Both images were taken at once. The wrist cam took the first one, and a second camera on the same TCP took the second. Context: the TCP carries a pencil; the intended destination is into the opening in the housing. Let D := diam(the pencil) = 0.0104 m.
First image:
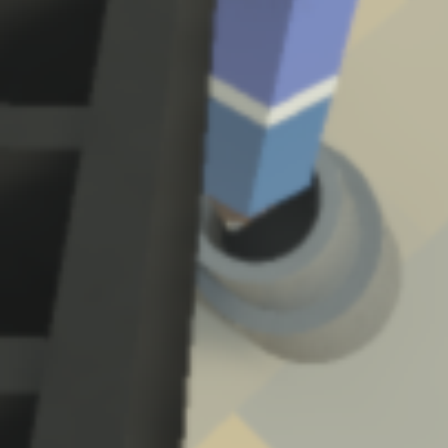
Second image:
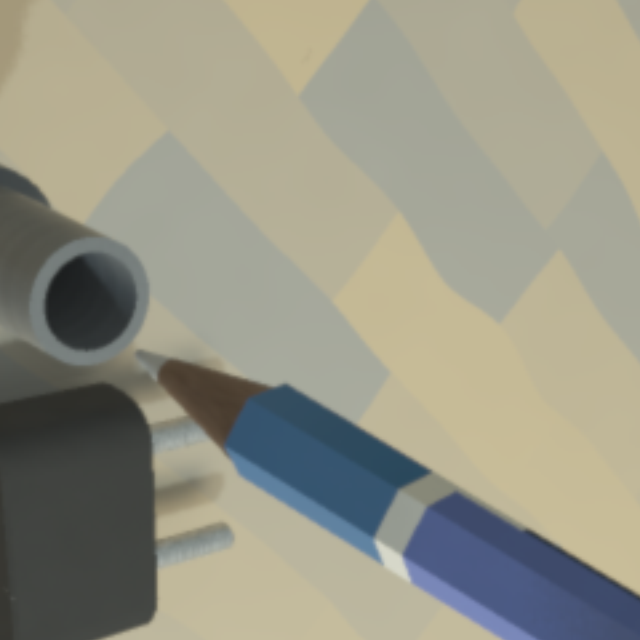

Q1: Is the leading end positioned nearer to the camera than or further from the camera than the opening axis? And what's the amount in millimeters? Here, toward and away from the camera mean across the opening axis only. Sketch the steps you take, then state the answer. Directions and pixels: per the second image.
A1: Leading end at (138, 353), opening at (91, 302)
Gap along the axis ≈ 15.2 mm
Pushed straight in, it lands at (54, 307)
Its miss has a component of 29.7 px nearer to the camera
Scale that way ≈ 8.28 px/mm
Offset = 29.7 / 8.28 = 3.6 mm
Answer: nearer, 3.6 mm

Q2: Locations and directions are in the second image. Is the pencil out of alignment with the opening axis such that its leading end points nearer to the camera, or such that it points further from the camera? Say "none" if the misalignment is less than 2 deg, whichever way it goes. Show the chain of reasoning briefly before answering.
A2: If it were straight, the pencil would be seen about 38° from end-on
It's seen about 53° from end-on
Its tail end leans 53 - 38 = 15° further from the camera, so its leading end points nearer to the camera
Answer: nearer

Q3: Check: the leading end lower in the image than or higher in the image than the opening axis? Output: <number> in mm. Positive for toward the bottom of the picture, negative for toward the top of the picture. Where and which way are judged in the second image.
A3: 2.4

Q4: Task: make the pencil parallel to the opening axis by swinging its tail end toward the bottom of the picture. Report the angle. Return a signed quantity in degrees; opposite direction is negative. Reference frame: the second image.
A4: -3
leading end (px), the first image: (233, 222)
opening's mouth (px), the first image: (256, 197)
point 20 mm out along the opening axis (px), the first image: (227, 157)
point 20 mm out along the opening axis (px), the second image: (203, 361)
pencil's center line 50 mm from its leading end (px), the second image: (527, 591)
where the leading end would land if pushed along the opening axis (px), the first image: (255, 249)
